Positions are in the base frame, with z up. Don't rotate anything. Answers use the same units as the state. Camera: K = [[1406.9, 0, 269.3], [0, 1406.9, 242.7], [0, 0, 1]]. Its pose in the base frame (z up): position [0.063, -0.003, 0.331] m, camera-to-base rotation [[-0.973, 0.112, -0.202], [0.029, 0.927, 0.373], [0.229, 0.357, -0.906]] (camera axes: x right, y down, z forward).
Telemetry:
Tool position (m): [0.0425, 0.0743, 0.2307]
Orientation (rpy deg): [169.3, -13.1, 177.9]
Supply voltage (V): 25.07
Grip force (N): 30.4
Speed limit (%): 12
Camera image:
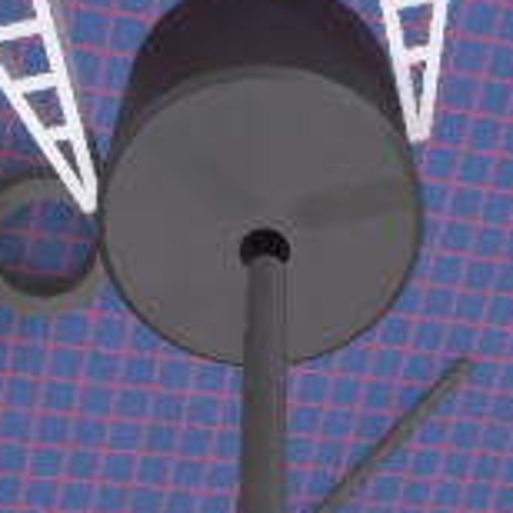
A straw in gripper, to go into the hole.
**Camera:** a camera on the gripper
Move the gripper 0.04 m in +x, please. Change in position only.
[0.0400, 0.0000, 0.0000]
